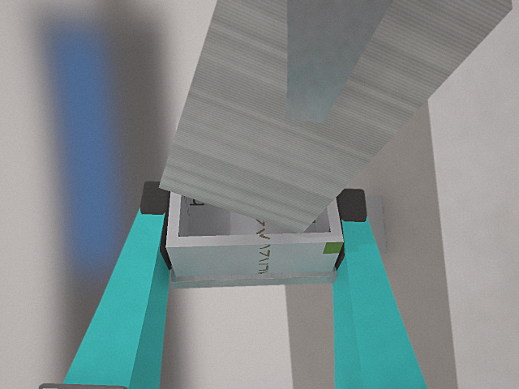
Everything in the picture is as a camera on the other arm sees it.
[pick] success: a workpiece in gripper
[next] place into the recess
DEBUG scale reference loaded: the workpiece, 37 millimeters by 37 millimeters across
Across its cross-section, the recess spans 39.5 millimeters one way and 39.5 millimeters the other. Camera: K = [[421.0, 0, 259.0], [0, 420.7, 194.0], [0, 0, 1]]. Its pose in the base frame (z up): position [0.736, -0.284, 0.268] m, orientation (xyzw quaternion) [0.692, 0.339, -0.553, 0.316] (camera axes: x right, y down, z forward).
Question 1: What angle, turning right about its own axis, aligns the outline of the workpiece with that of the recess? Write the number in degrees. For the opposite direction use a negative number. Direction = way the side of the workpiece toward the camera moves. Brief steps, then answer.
Across its tip, its midline runs from (180, 135) to (302, 178)
Matched to the recess, that would run from (178, 145) to (301, 169)
So it's rolled about 11° left
So: 11

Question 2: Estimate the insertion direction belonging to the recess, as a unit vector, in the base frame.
[0.00, -1.00, -0.10]

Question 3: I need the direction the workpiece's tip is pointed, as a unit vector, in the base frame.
[-0.04, -0.97, 0.24]

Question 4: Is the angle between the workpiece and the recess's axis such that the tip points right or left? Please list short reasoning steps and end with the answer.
Tip at (243, 158)
20 mm back along its center line: (270, 107)
If it were straight, that would be at (242, 103)
The difference has a component of 28.4 px right
At about 4.28 px/mm, that's 28.4 / 4.28 = 6.6 mm
Its rear end leans asin(6.6 / 20) = 19° that way, so its tip points left
So: Left

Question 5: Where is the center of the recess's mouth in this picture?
(252, 173)

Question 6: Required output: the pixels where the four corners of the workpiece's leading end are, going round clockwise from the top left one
(195, 92), (305, 134), (297, 231), (162, 188)

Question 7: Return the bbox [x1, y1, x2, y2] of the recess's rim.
[178, 121, 330, 236]

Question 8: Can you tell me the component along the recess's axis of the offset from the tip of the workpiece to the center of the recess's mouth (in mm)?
6.8 mm

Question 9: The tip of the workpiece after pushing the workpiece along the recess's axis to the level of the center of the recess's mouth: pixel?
(243, 173)
